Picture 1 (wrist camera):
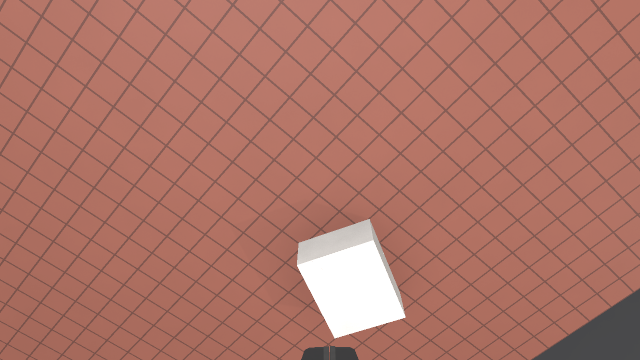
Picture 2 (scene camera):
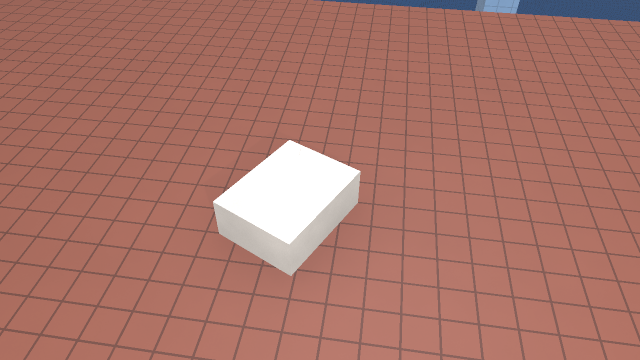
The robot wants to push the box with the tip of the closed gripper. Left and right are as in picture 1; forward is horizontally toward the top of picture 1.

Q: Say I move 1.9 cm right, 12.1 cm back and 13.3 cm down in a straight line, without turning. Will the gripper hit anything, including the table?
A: No.
